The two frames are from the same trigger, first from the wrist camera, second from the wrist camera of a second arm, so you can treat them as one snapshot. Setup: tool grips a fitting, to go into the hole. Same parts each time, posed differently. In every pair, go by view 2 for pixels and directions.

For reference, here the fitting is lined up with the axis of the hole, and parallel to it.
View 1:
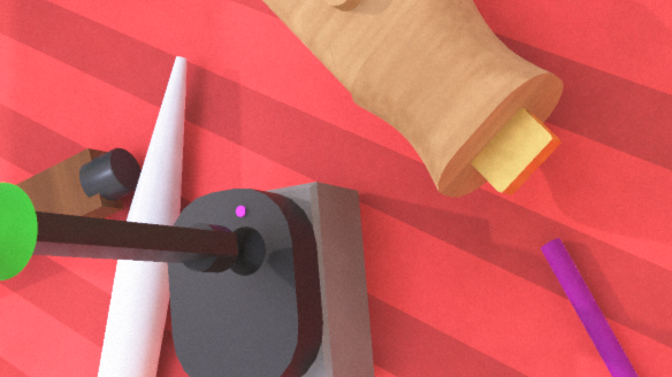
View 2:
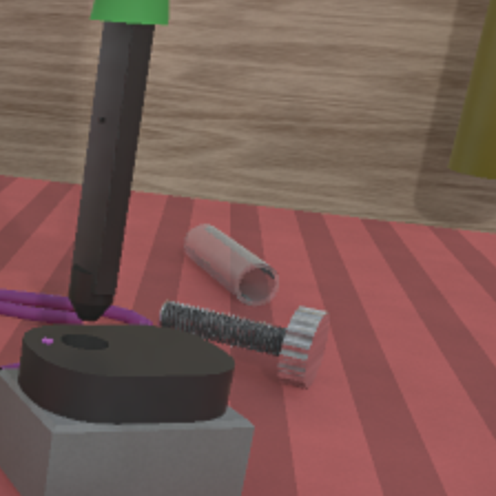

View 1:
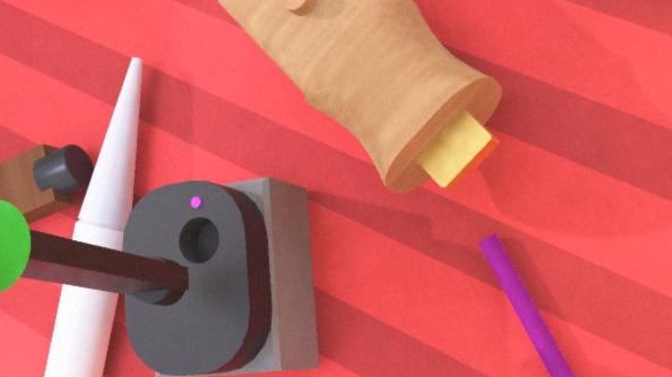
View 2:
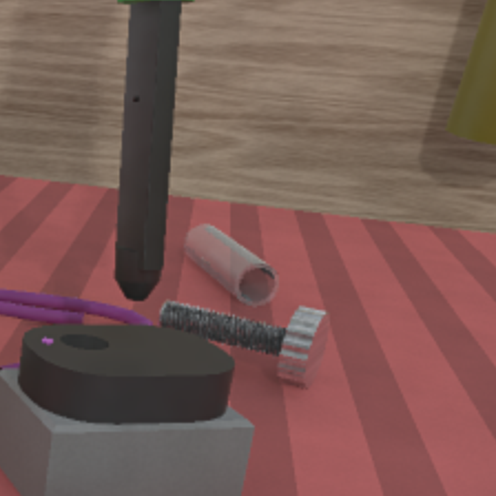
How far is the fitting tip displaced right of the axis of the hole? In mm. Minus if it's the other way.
7.9

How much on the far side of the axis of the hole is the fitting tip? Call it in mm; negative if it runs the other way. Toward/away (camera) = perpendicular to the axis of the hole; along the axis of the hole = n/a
3.9

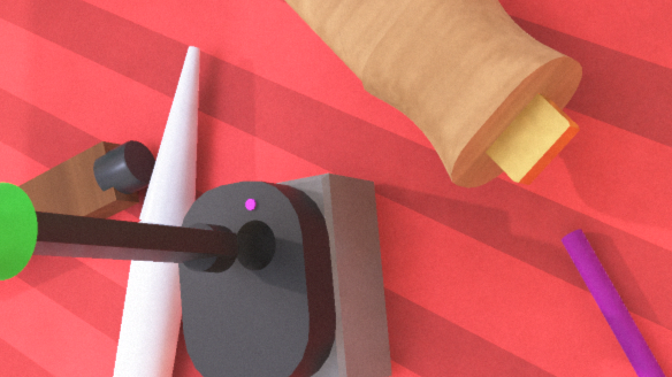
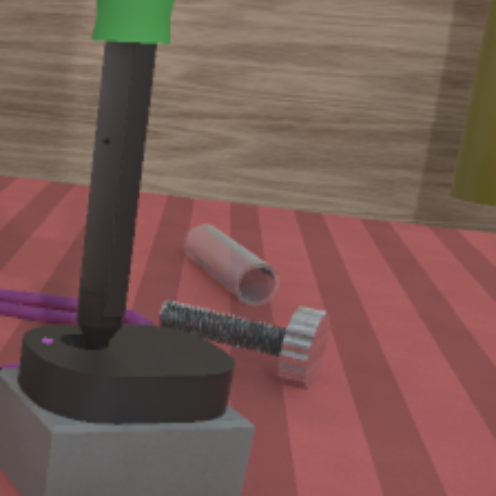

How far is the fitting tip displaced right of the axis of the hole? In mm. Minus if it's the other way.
2.2

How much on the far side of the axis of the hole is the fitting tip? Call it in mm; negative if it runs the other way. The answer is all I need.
-3.7

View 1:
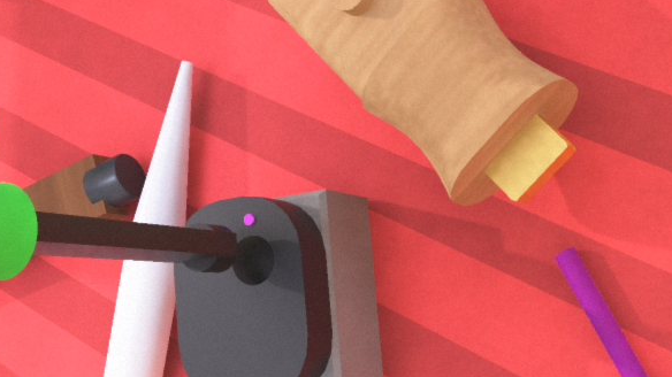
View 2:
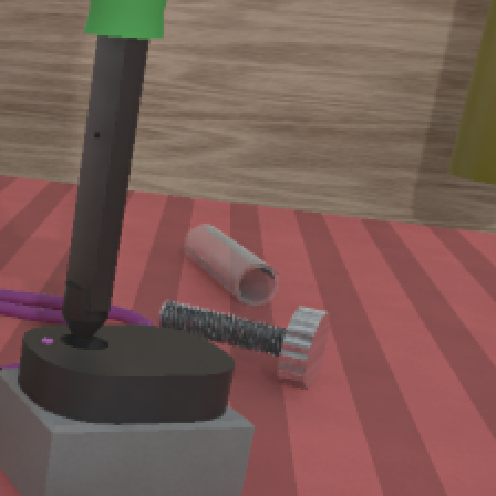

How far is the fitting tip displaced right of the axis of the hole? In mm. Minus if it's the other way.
-0.6

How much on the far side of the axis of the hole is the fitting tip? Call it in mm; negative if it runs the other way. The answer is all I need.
-3.5

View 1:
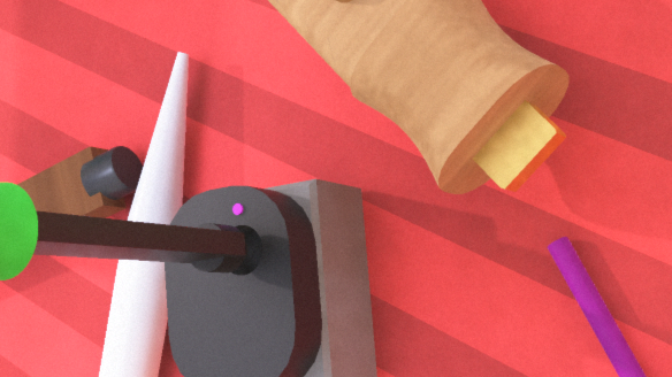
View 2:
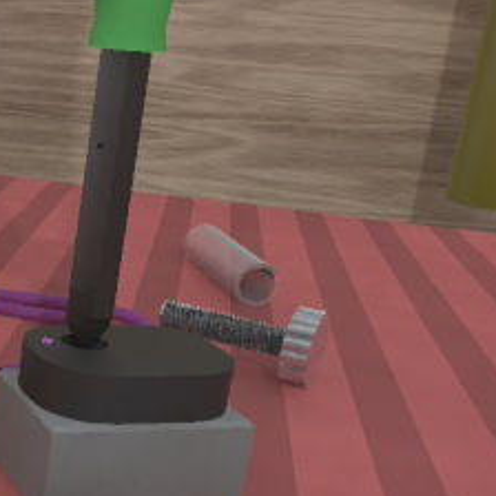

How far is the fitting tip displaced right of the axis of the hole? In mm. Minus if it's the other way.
0.1

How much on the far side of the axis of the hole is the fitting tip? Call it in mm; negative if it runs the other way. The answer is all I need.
-0.3
